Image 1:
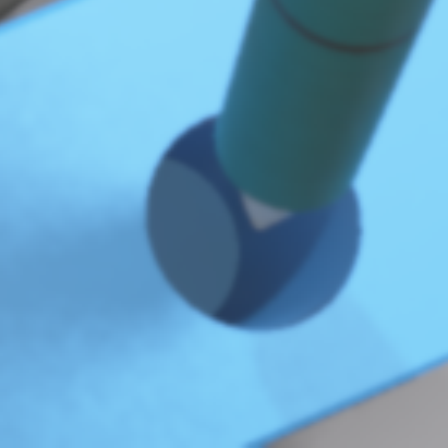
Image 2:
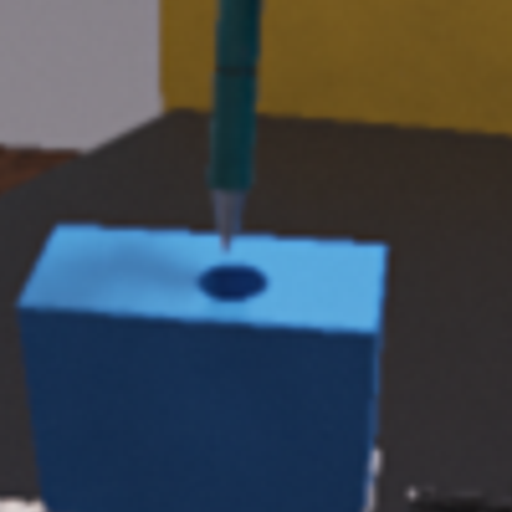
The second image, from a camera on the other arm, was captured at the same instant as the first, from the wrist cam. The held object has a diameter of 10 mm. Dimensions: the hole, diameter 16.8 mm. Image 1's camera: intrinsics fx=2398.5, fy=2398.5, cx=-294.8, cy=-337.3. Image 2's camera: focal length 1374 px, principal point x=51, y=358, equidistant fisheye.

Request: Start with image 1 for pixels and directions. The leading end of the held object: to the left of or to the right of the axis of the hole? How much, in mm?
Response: 1.3 mm left

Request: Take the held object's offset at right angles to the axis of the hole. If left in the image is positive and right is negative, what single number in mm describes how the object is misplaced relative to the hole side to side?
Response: +1.3 mm

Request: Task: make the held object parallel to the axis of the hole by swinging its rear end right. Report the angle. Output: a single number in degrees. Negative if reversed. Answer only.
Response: 4

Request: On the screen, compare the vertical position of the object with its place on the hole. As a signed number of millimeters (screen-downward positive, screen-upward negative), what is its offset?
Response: +0.7 mm

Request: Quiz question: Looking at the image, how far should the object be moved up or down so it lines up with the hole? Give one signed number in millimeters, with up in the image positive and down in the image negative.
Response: +0.7 mm

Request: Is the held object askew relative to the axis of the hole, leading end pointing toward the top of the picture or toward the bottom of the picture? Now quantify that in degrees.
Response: 17° down

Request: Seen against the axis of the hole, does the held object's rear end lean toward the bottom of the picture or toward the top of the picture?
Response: up

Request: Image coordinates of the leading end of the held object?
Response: x=259, y=222

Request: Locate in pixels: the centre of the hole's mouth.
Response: x=253, y=218

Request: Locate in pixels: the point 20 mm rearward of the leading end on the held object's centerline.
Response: x=297, y=117

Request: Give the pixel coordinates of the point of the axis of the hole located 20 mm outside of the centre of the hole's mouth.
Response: x=320, y=201

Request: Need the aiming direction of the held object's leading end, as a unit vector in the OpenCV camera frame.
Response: [0.06, 0.55, 0.83]

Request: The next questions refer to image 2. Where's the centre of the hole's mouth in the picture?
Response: x=232, y=282

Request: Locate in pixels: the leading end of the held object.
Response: x=225, y=254

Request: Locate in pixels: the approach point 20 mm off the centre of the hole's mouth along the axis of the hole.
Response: x=230, y=205

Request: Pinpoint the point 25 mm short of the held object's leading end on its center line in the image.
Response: x=232, y=145

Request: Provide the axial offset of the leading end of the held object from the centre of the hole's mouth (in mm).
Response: 7.5

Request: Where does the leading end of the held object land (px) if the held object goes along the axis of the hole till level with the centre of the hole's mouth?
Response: x=226, y=282

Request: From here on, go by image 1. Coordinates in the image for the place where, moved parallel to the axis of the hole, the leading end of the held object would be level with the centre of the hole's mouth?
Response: x=236, y=228
